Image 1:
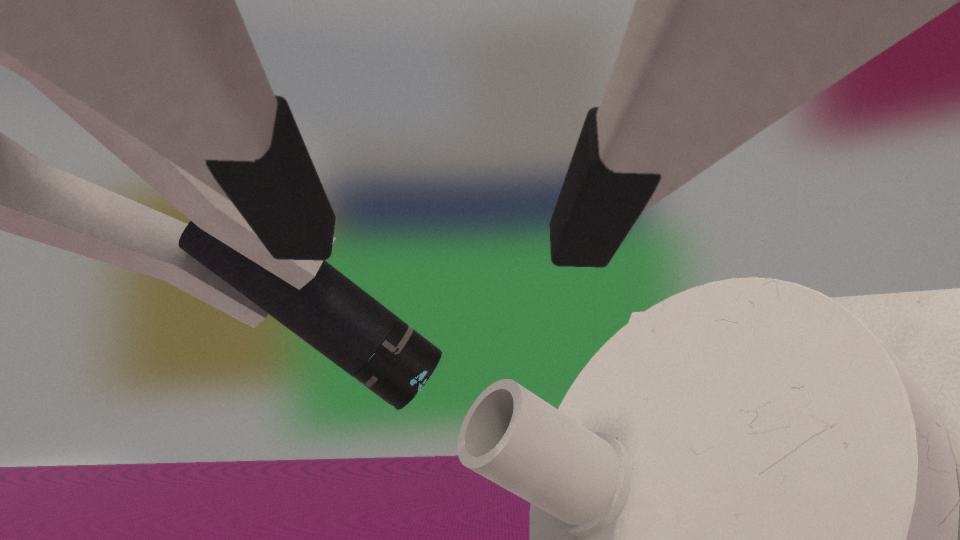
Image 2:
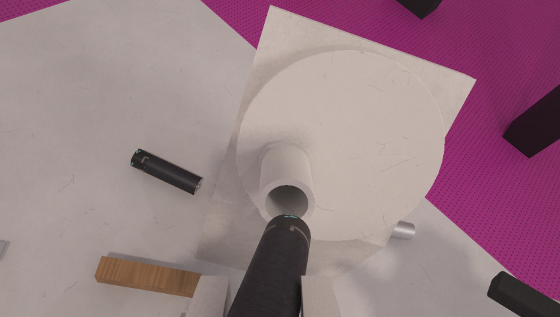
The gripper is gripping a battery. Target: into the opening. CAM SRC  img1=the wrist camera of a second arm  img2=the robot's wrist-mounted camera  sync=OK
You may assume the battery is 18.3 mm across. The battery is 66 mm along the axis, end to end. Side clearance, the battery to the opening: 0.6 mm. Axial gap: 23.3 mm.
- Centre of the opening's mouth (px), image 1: (488,421)
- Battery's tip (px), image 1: (420,380)
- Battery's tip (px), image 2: (287,235)
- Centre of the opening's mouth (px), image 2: (286,204)
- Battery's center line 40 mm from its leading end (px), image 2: (270,293)
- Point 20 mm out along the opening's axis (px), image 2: (287,230)
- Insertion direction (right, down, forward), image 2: [0.00, -0.42, 0.91]
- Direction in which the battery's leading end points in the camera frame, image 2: [0.14, -0.23, 0.96]
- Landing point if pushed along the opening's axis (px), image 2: (286,204)
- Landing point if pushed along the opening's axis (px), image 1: (488,422)

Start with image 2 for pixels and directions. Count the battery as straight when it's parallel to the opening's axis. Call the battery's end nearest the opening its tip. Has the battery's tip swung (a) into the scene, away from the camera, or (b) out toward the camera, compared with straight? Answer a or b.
a

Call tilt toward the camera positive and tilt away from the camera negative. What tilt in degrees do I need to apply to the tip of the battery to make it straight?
+12°

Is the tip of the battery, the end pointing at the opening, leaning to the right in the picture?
Yes

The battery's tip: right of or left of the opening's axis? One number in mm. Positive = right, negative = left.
0.1
